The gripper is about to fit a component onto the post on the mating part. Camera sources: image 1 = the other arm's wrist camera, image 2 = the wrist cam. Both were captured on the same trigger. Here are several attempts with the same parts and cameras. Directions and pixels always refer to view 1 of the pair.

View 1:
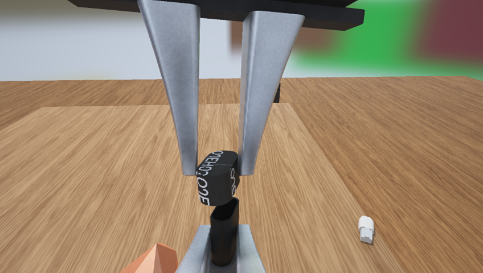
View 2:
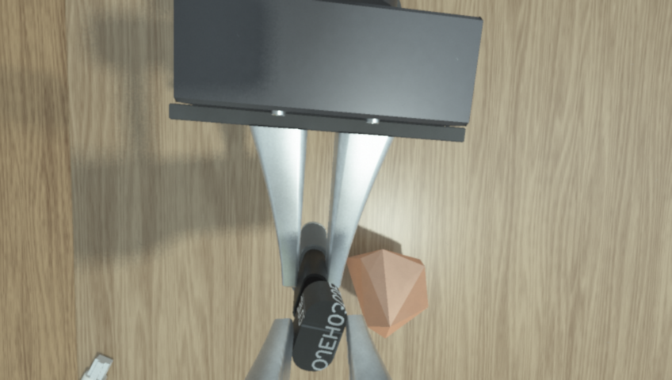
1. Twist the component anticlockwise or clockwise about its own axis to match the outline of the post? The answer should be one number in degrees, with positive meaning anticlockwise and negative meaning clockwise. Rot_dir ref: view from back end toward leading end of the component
0

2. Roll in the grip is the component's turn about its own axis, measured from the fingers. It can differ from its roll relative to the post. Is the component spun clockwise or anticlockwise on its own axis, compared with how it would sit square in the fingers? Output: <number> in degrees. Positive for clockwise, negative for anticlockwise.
21

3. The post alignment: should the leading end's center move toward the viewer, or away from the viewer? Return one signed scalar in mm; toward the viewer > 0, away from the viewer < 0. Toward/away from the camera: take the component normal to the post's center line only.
0.7

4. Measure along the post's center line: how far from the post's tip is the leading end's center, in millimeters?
9.6 mm

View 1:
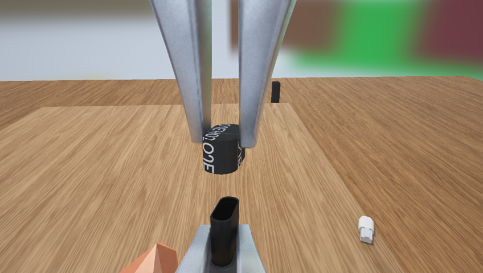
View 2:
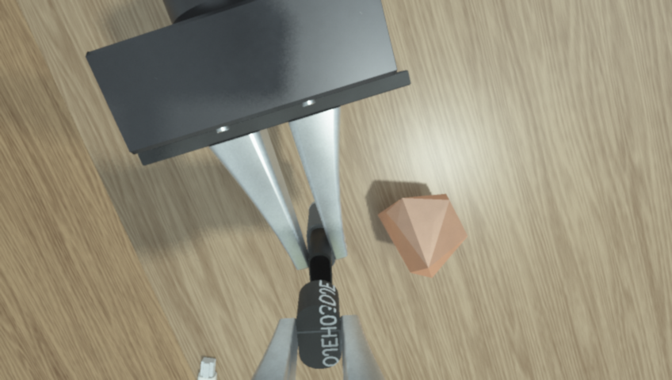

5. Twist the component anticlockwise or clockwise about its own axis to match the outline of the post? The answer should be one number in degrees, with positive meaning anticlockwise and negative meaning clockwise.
0

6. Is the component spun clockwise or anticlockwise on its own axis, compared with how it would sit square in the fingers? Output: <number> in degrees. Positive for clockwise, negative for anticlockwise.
0

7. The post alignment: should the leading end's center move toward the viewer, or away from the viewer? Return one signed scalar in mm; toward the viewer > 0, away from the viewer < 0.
0.0

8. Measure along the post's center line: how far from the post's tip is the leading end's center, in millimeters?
24.0 mm
